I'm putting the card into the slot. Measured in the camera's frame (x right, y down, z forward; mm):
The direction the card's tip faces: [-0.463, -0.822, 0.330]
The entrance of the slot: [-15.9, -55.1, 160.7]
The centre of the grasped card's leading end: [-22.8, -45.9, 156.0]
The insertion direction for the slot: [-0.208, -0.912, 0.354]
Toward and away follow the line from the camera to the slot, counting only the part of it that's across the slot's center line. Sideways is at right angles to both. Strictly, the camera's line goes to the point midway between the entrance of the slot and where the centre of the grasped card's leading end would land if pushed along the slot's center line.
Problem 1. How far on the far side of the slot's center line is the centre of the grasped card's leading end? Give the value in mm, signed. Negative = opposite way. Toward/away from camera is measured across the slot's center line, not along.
-1.3

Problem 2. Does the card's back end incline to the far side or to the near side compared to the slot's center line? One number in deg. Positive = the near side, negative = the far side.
0

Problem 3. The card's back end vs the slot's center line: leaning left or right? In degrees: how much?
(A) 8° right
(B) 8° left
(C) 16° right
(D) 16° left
C

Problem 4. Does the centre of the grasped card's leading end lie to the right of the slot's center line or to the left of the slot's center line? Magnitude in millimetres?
left, 8.9 mm
